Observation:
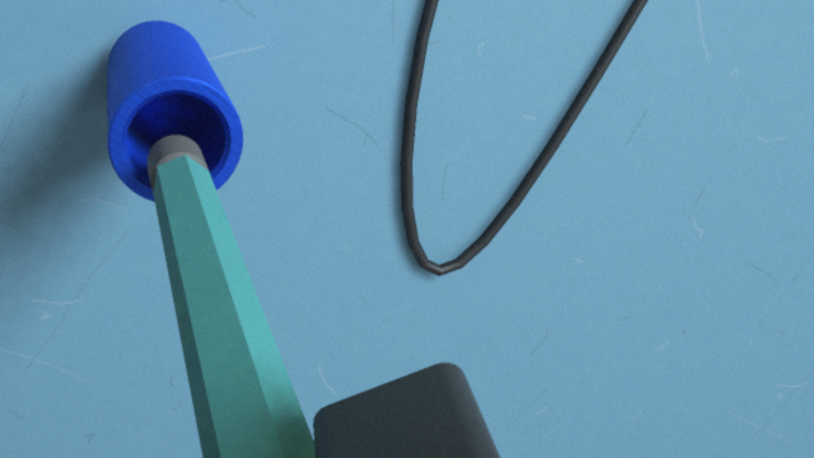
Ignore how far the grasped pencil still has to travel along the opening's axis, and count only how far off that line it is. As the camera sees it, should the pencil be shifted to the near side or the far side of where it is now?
the near side
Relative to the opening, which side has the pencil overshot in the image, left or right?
Left
